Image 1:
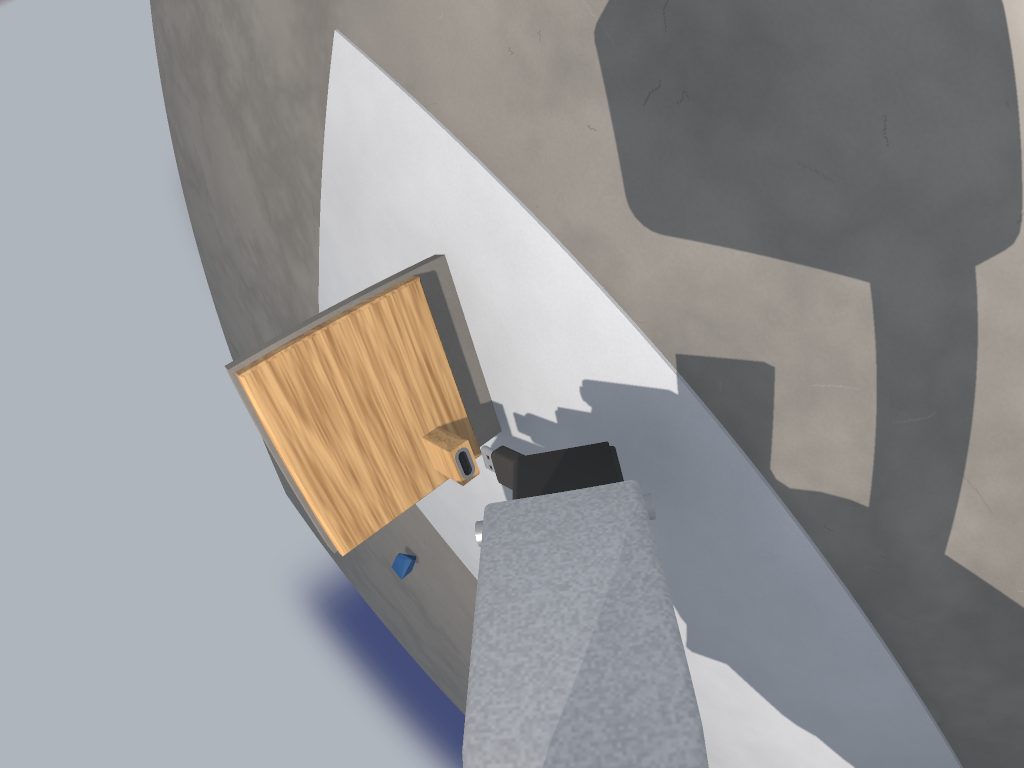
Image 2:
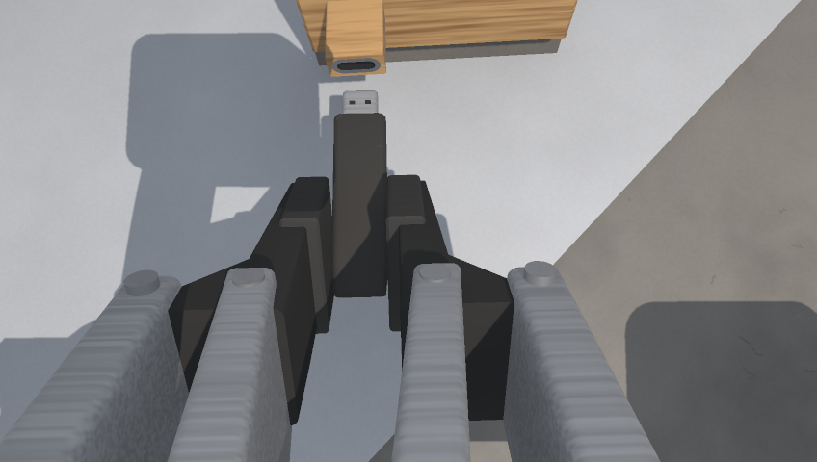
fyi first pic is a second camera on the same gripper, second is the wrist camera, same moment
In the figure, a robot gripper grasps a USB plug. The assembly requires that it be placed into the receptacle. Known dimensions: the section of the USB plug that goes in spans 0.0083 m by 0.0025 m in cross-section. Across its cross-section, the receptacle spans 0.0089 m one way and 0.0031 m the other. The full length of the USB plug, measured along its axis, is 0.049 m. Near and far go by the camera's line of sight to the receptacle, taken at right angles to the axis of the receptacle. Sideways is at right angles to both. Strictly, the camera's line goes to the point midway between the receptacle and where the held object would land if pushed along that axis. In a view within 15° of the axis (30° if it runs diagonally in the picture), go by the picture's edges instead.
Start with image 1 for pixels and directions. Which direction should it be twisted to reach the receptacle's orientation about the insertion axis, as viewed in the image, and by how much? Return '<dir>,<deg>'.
counterclockwise,4

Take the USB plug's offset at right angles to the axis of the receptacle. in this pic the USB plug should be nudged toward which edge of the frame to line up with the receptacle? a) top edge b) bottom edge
b

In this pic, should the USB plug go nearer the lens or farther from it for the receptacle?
Nearer

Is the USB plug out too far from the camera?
Yes

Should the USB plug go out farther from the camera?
No
